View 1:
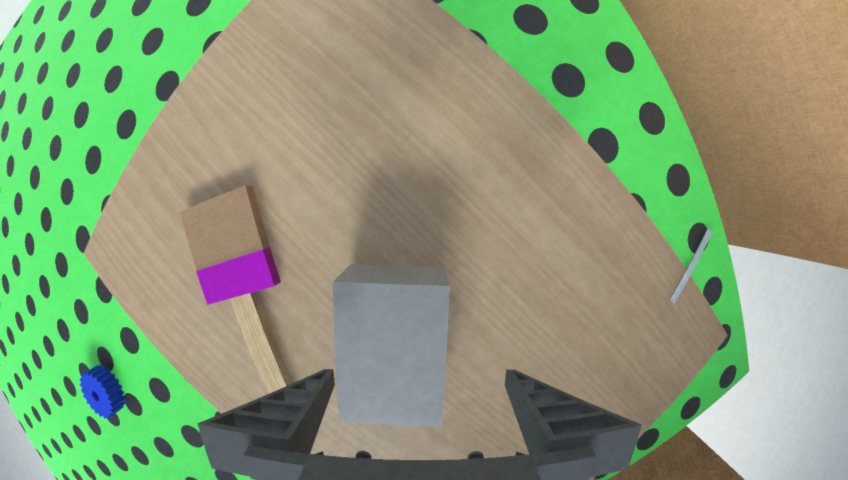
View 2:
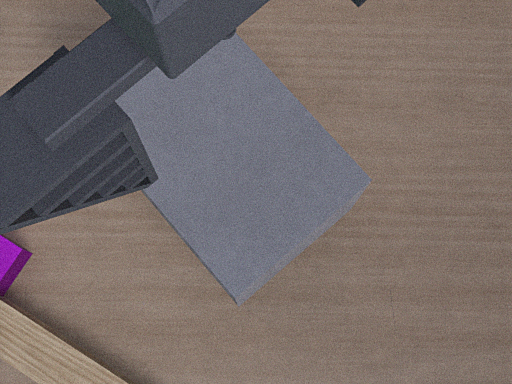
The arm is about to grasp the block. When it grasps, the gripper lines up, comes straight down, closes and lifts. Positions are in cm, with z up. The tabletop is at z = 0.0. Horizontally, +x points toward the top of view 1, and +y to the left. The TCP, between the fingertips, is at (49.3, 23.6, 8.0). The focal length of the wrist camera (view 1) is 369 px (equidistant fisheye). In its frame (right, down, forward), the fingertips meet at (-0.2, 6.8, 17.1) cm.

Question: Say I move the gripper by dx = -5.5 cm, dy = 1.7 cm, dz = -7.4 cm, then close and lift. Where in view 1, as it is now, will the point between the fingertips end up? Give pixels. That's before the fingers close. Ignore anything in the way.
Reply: (396, 396)

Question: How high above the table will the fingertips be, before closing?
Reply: 0.5 cm

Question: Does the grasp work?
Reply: No
